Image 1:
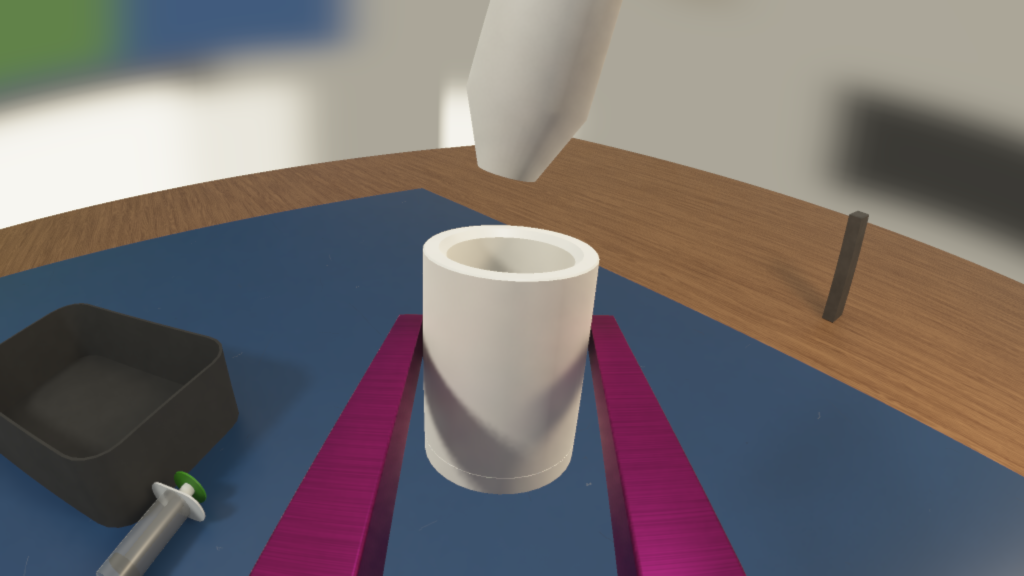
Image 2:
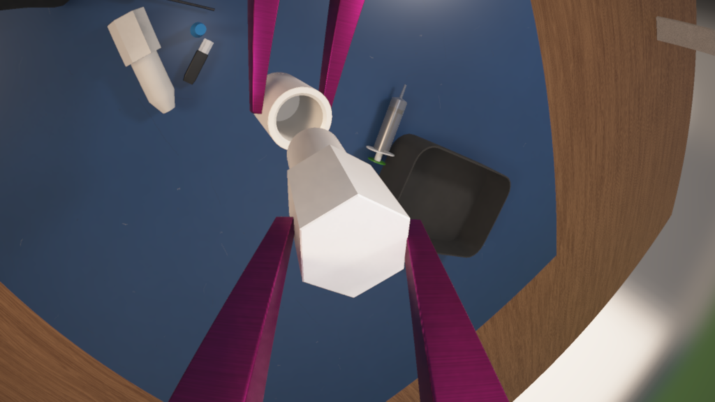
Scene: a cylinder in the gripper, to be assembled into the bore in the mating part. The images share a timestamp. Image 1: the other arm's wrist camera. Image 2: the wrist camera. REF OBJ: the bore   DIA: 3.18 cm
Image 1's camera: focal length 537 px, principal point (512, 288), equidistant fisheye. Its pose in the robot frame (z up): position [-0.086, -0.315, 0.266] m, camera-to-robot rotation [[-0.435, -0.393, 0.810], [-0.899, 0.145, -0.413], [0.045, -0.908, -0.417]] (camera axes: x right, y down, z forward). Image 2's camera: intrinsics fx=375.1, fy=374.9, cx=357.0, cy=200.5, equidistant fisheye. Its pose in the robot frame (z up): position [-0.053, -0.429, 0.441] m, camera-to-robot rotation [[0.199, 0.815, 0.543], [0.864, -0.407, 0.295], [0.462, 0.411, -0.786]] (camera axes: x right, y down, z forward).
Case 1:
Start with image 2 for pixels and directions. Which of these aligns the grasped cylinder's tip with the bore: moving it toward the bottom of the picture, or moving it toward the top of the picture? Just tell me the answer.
Up
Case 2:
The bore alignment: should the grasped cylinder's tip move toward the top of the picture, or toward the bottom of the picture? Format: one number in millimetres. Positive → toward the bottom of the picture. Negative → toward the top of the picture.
-10.2
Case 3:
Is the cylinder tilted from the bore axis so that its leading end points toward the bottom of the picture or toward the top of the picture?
Down
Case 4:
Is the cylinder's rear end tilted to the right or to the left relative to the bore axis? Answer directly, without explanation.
Left
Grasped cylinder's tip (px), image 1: (506, 172)
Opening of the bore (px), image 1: (511, 248)
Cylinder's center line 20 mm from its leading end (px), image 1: (528, 97)
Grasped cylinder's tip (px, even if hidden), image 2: (309, 143)
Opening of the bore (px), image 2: (300, 120)
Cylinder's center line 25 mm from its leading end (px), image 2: (315, 157)
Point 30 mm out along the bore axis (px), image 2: (317, 134)
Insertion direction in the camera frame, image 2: [-0.44, -0.46, 0.77]
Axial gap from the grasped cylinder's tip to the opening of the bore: 16.9 mm
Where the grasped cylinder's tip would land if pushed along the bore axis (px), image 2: (301, 134)
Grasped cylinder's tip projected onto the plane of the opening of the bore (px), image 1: (502, 236)
